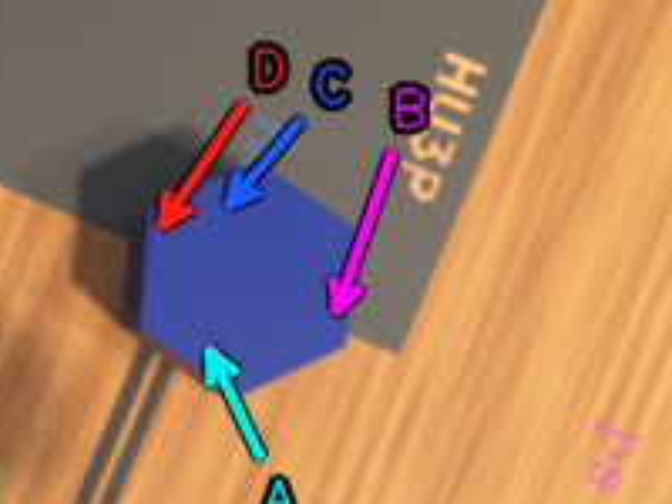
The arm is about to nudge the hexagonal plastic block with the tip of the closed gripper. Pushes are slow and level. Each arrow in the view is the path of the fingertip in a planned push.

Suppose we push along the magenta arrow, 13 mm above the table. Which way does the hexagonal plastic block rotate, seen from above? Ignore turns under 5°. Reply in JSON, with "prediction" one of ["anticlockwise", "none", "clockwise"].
{"prediction": "clockwise"}

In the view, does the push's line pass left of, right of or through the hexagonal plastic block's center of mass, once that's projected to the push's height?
Right of it

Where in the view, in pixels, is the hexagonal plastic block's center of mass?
[235, 280]

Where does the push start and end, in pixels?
From [391, 154] to [337, 310]
